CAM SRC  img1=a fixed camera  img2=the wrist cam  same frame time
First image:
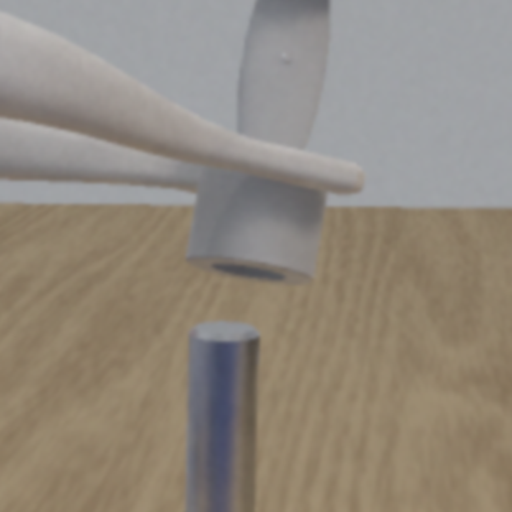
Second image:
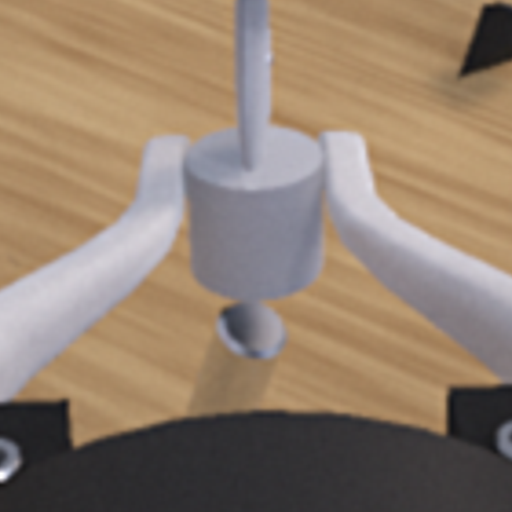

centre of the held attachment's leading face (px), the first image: x=249, y=271
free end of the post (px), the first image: x=224, y=327
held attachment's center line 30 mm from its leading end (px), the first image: x=283, y=64
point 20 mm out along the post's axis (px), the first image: x=227, y=187
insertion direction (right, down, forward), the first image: [-0.01, 0.97, 0.25]
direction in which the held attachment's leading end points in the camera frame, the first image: [-0.17, 0.98, -0.07]
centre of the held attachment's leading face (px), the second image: x=256, y=263
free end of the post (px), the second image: x=253, y=325
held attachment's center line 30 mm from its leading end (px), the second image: x=252, y=62
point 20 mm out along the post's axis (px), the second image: x=291, y=223
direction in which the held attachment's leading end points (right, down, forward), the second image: [0.01, 0.94, 0.33]
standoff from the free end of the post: 7.6 mm
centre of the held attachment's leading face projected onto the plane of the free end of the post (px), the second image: x=243, y=300
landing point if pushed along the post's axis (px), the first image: x=247, y=324

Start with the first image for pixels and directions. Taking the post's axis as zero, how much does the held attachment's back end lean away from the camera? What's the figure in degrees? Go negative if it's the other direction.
19

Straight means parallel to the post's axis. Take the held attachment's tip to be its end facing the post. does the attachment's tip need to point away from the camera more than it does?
yes

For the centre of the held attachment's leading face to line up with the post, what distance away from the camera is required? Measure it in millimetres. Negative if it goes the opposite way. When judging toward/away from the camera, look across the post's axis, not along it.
-2.9

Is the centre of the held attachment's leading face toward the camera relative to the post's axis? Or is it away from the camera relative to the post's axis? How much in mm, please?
away, 2.9 mm

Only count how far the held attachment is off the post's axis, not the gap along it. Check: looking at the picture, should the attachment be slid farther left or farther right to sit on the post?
Farther left

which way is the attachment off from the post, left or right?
right

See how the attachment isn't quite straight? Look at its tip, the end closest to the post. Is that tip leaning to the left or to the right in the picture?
Left

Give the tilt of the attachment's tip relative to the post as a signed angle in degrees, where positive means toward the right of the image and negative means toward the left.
-8°

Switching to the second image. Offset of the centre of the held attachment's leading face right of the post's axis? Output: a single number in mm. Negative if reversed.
-2.5

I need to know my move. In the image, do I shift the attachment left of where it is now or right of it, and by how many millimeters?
Right of it, 2.5 mm

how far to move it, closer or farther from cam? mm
closer, 3.5 mm
